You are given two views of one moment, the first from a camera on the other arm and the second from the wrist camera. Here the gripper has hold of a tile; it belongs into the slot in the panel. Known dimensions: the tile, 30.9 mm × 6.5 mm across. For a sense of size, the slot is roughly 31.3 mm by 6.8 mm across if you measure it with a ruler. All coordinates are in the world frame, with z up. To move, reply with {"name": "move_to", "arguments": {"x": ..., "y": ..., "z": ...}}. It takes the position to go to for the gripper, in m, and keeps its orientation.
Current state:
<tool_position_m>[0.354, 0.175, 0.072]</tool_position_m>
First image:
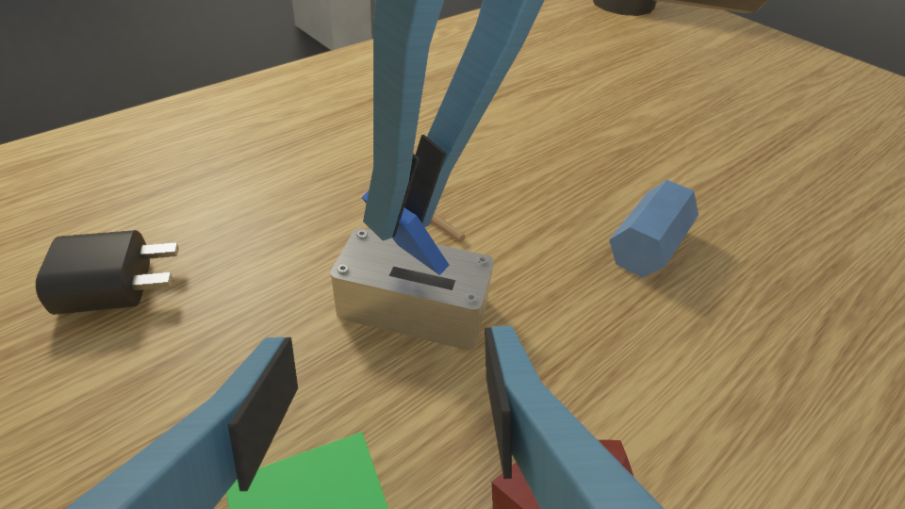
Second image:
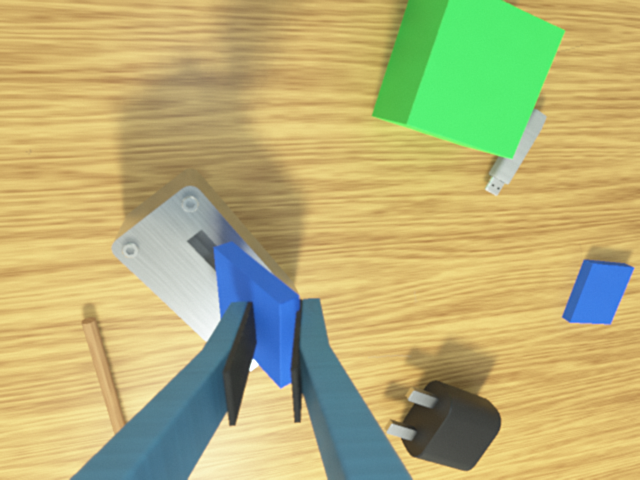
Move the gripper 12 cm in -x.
{"name": "move_to", "arguments": {"x": 0.234, "y": 0.175, "z": 0.072}}
